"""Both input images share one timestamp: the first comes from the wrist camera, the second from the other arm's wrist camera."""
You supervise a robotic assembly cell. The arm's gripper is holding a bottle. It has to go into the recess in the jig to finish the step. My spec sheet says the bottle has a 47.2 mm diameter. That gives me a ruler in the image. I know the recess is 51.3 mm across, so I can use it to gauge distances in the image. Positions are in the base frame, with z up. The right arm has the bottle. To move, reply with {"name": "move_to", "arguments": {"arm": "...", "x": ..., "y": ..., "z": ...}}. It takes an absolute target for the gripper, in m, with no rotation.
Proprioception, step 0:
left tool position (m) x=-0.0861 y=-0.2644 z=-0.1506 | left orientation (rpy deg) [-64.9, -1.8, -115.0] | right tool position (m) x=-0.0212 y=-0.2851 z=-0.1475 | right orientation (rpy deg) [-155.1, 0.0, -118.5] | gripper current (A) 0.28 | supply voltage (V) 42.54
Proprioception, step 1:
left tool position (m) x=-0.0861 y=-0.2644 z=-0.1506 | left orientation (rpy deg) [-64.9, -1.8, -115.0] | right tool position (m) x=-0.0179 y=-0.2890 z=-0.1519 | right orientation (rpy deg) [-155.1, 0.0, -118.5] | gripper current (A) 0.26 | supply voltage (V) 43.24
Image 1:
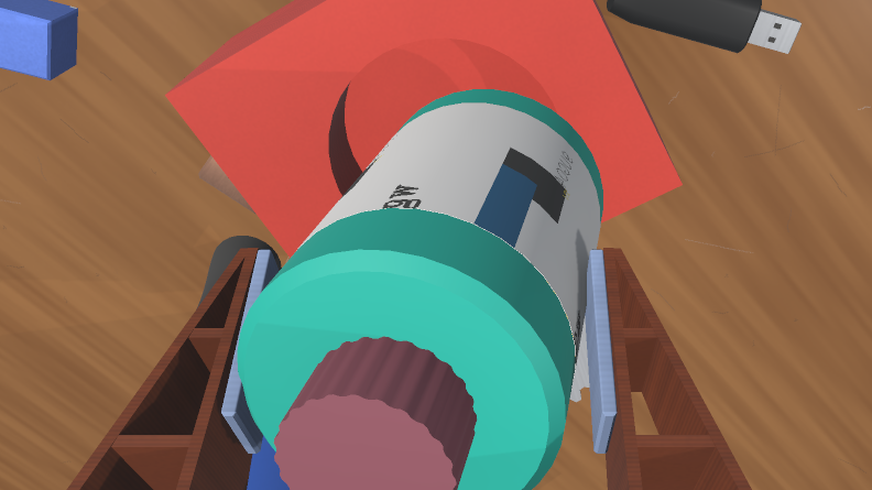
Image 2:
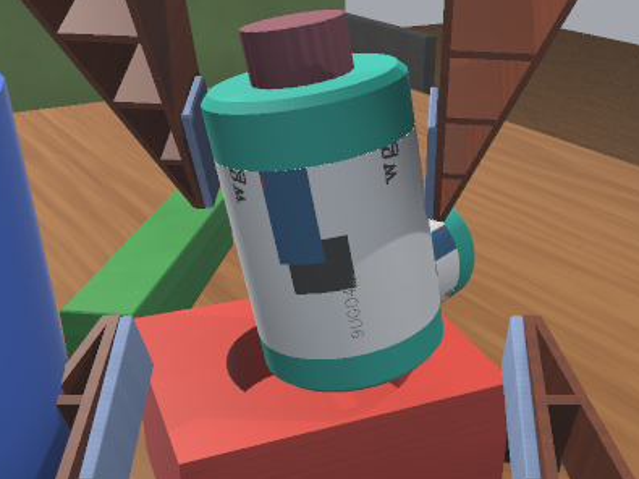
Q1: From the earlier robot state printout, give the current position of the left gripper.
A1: x=-0.0861 y=-0.2644 z=-0.1506
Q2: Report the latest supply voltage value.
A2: 43.24 V
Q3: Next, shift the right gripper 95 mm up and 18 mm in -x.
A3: {"name": "move_to", "arguments": {"arm": "right", "x": -0.0359, "y": -0.2890, "z": -0.0569}}
